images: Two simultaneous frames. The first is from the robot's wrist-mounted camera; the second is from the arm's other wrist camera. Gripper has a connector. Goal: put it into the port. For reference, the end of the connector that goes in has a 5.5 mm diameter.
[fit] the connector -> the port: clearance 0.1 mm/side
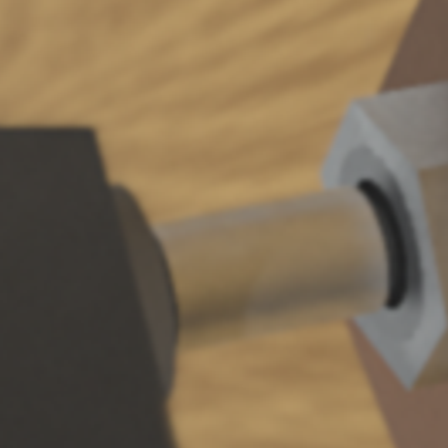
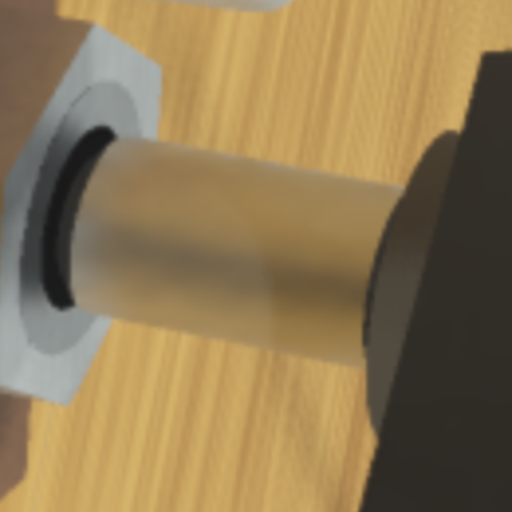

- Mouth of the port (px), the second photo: (81, 216)
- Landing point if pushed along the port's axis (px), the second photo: (80, 218)
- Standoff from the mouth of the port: 0 mm
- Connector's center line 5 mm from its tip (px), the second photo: (236, 248)
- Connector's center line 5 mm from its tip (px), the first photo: (270, 266)
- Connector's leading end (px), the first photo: (377, 245)
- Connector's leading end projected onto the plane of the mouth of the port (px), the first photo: (380, 244)
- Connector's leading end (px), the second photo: (85, 219)
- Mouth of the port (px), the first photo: (379, 243)
